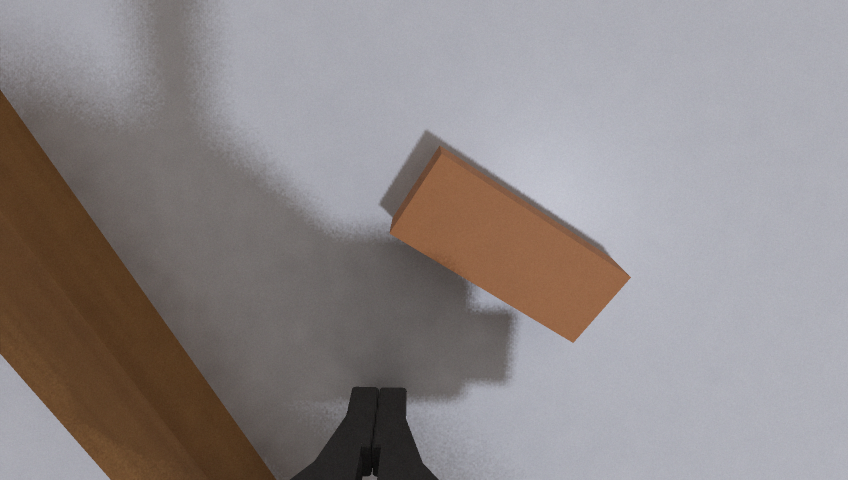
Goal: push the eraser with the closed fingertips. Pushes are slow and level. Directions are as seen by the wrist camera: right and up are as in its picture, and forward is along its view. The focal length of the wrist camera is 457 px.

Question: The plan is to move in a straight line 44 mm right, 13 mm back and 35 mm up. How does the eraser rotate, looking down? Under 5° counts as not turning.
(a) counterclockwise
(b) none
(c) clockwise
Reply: a

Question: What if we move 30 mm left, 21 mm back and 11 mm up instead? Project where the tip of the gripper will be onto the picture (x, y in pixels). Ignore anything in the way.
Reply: (245, 387)

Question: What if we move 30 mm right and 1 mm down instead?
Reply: (485, 404)

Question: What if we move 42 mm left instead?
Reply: (234, 400)
